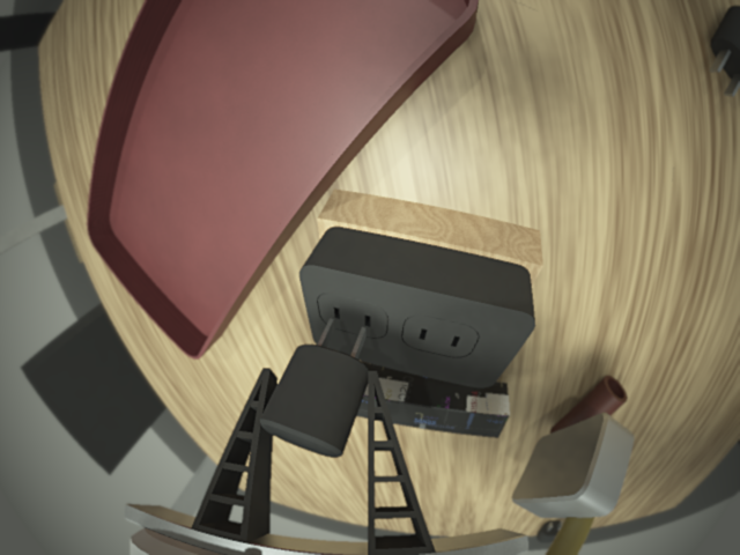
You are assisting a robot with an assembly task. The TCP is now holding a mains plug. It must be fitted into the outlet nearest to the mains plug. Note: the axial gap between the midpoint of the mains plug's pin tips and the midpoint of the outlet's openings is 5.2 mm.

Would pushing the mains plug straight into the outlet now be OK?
Yes. It's lined up and straight, so push it straight in.
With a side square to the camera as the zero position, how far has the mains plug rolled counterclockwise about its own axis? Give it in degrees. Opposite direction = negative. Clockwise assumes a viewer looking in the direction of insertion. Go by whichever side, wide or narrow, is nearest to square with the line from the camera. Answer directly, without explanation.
15
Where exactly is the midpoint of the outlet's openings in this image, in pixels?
x=352, y=317
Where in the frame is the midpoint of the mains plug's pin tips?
x=348, y=327
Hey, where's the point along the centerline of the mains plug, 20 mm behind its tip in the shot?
x=329, y=371
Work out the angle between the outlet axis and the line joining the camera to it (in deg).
56
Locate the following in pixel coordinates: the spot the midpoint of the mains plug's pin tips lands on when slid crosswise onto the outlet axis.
x=347, y=327
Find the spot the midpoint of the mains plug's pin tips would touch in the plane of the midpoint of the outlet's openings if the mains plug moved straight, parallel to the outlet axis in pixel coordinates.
x=352, y=316
